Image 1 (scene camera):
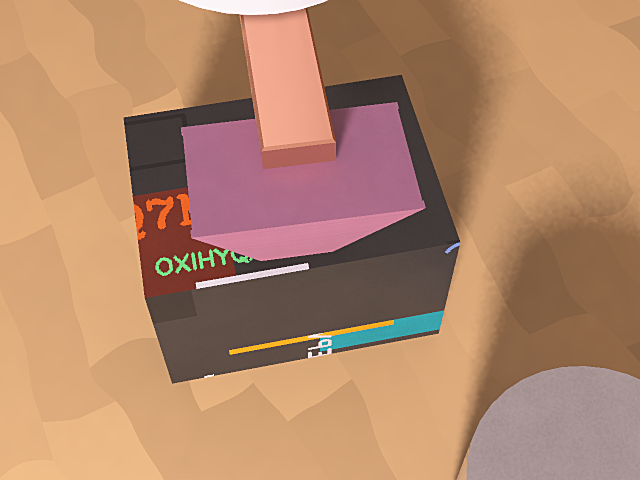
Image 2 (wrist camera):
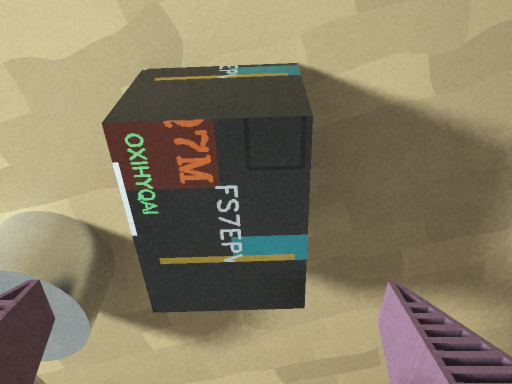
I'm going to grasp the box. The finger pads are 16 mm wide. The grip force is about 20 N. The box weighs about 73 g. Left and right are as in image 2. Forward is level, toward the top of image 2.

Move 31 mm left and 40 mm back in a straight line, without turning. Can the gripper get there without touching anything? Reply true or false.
true
